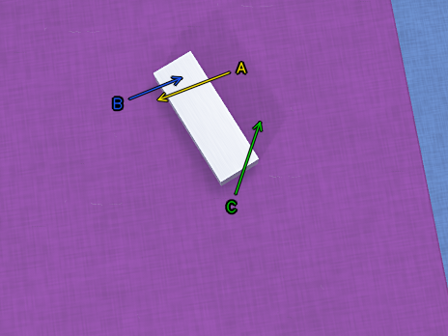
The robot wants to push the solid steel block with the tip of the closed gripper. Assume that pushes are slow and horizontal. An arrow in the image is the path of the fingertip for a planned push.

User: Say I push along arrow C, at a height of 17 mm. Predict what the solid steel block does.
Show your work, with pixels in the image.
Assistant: The push goes from (235, 193) to (260, 122).
In the image, it goes mostly up.
The center of mass is at (205, 118).
The push's line passes right of the center of mass.
Pushing up, right of the center of mass, turns it counterclockwise.
Answer: It slides, and turns counterclockwise by about 30° (seen from above).
